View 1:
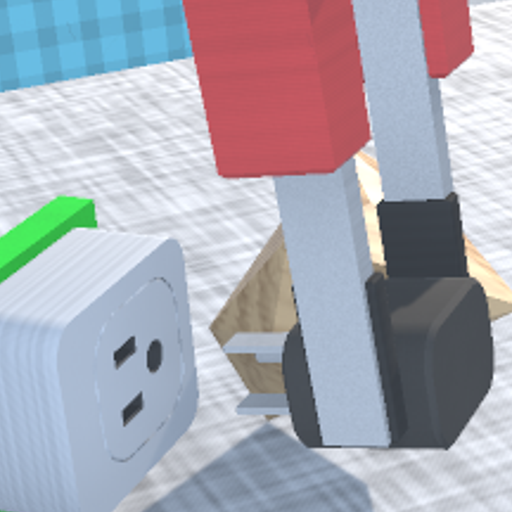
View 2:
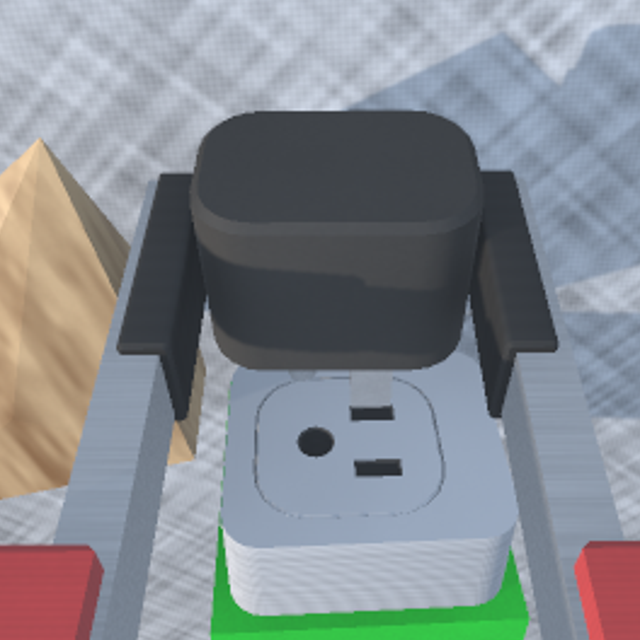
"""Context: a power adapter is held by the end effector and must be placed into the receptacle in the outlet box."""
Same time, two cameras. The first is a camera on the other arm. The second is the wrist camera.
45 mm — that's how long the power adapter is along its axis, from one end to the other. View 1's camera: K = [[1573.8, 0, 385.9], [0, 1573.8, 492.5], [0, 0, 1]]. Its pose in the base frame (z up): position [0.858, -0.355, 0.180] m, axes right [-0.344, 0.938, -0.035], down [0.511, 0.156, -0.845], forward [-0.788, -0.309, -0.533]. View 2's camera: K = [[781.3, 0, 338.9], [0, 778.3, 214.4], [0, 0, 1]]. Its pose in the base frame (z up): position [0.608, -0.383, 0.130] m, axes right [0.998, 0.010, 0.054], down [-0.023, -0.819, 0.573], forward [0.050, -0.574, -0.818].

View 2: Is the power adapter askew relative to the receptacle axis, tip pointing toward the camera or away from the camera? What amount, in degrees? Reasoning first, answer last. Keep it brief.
Tip at (337, 371)
30 mm back along its center line: (337, 244)
If it were straight, that would be at (339, 224)
The difference has a component of 17.9 px toward the camera
At about 4.18 px/mm, that's 17.9 / 4.18 = 4.3 mm
Its rear end leans asin(4.3 / 30) = 8° that way, so its tip points away from the camera
Answer: away, 8°
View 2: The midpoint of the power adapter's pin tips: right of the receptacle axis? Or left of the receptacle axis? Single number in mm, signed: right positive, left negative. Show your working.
Tip at (337, 371), receptacle at (347, 440)
Gap along the axis ≈ 22.3 mm
Pushed straight in, it lands at (336, 456)
Its miss has a component of 10.3 px left
Scale that way ≈ 5.43 px/mm
Offset = 10.3 / 5.43 = 1.9 mm
Answer: -1.9
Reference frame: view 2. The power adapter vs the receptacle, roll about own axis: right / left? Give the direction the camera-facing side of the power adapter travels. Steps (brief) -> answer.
Across its tip, its midline runs from (288, 371) to (387, 370)
Matched to the receptacle, that would run from (288, 373) to (387, 368)
So it's rolled about 3° left
Answer: left
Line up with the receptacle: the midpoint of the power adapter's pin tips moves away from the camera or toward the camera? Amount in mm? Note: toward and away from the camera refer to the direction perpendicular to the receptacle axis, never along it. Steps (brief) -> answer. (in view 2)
View 2: tip at (337, 371), receptacle at (347, 440)
View 1: tip at (246, 363), receptacle at (141, 369)
Let g be the gap along the axis, d the offset away from view 2's camera, and s the offset to the right in view 2
s ≈ -1.9 mm
In view 2 it looks 11.0 mm out along the axis: 0.63 g + 0.78 d + 0.01 s = 11.0
In view 1 it looks 19.8 mm out along the axis: 0.89 g + 0.21 d - 0.41 s = 19.8
Solving: g = 22.3 mm, d = -3.9 mm
Answer: away, 3.9 mm
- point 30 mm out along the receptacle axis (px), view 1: (279, 389)
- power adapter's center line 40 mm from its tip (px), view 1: (440, 361)
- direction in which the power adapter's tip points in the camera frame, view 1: [-0.93, -0.02, 0.37]
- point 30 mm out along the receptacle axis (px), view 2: (350, 321)
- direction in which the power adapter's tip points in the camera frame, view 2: [0.00, 0.73, 0.68]
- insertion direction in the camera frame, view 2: [-0.01, 0.82, 0.57]
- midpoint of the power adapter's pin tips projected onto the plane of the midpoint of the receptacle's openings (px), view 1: (144, 348)
